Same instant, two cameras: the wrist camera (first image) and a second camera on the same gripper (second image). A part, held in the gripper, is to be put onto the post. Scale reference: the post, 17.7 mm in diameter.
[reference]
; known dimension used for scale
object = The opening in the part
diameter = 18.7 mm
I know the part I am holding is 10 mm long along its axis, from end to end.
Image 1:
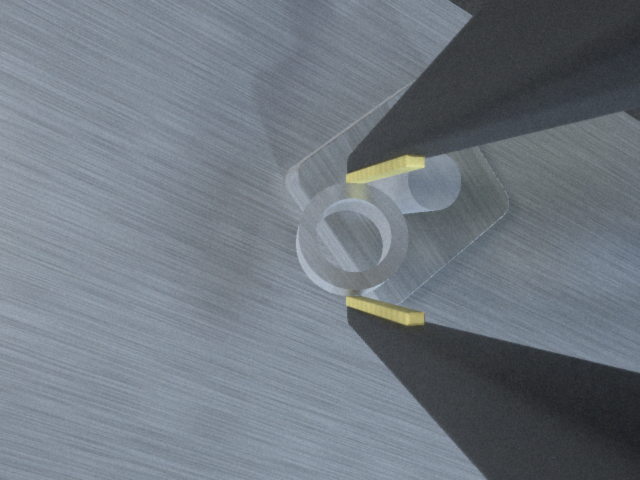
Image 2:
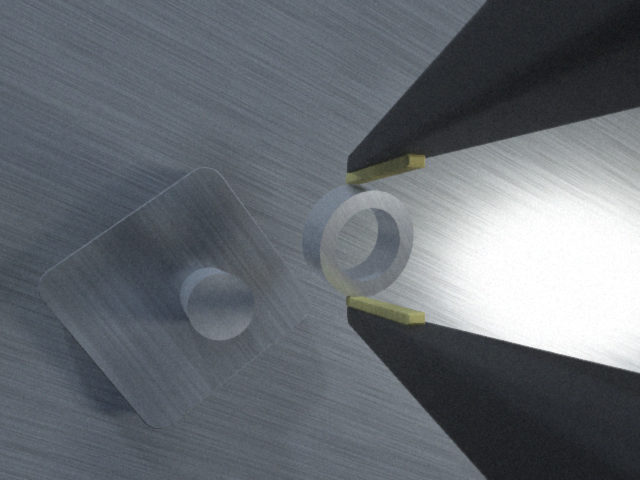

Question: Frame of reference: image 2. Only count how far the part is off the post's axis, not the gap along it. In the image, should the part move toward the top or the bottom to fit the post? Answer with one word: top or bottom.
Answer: bottom

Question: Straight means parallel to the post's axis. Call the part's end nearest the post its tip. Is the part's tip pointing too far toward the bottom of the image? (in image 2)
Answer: No

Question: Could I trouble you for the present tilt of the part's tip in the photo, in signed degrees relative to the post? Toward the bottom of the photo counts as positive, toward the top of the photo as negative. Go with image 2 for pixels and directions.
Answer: -14°

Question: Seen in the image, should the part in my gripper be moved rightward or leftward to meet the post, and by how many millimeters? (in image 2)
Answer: Leftward, 32 mm

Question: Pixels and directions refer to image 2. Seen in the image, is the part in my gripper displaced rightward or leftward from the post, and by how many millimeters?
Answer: Rightward, 32 mm

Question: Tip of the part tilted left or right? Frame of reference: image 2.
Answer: Left

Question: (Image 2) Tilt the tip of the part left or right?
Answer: Right

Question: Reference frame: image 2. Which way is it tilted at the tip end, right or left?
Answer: left
